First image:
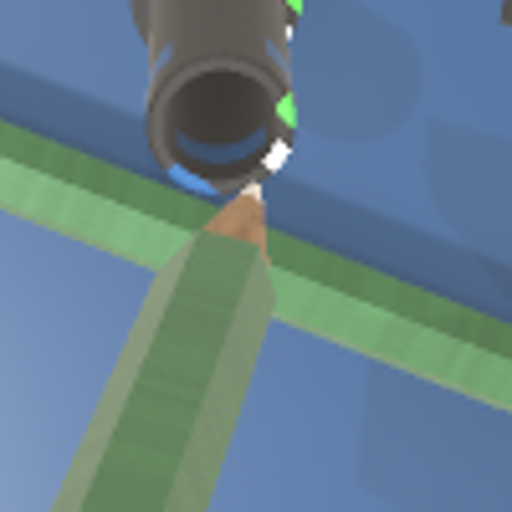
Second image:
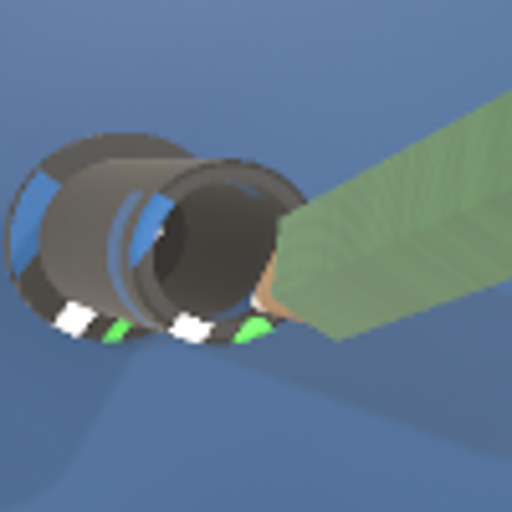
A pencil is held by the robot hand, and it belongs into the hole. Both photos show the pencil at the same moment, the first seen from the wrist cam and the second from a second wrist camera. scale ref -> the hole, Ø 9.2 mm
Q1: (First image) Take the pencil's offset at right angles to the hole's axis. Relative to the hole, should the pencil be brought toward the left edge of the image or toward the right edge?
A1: It should be brought toward the left edge.
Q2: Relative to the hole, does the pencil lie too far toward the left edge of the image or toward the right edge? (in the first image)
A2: It lies too far toward the right edge.
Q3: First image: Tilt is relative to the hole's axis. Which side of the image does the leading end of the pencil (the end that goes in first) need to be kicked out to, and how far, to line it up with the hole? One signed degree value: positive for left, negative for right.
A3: 9°
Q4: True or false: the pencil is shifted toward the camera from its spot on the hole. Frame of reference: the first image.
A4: False
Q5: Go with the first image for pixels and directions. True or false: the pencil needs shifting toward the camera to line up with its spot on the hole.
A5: True
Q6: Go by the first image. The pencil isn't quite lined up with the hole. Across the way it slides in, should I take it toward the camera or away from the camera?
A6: toward
